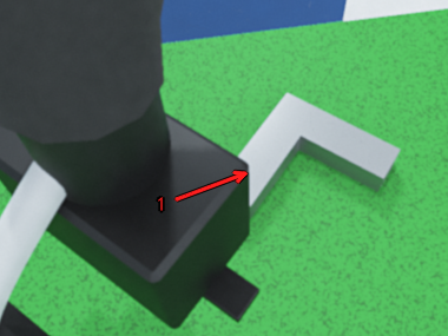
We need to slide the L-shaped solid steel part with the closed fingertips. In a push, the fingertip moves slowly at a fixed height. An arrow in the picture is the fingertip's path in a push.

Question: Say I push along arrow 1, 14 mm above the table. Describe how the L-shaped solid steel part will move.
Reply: It slides, and turns counterclockwise by about 15° (seen from above).
